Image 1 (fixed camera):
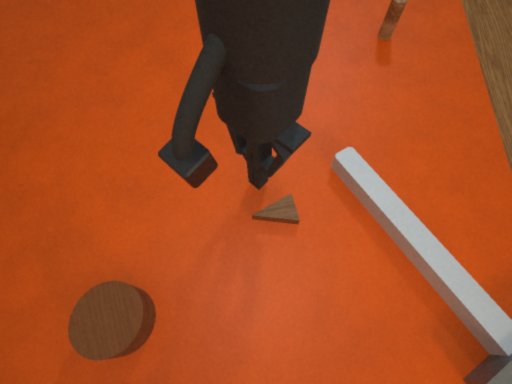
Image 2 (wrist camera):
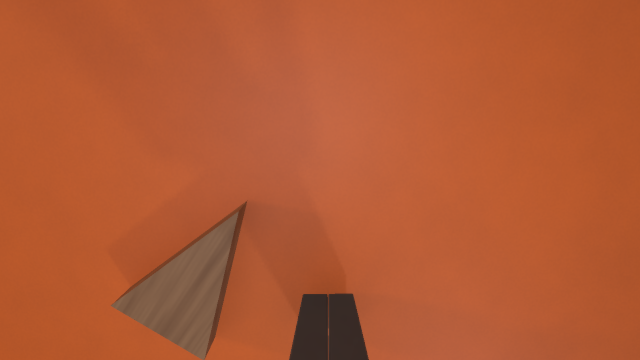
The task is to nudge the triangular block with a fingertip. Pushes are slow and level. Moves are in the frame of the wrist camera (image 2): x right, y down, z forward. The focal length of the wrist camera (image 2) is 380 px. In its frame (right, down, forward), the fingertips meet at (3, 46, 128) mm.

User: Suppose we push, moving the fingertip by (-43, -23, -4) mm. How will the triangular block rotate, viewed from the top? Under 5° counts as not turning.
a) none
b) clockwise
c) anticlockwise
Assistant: c
